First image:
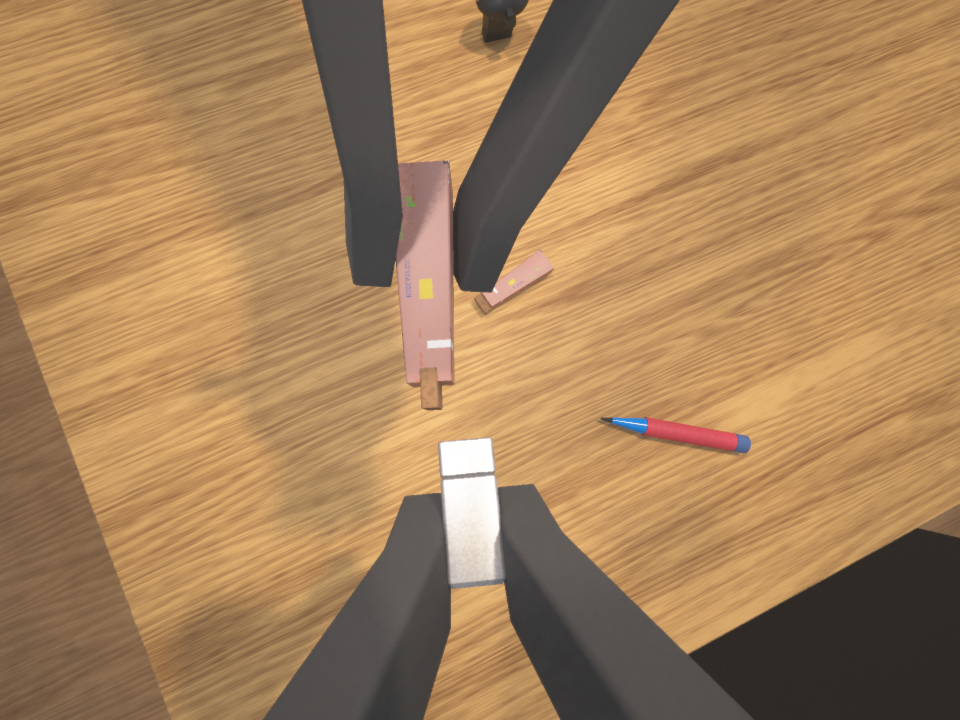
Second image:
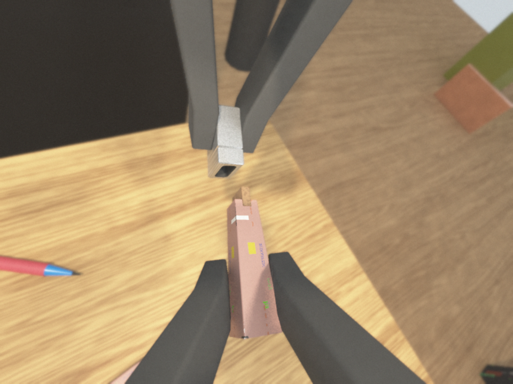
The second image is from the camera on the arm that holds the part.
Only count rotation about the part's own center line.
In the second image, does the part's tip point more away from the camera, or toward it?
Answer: away
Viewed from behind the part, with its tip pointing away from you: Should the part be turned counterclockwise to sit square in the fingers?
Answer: yes
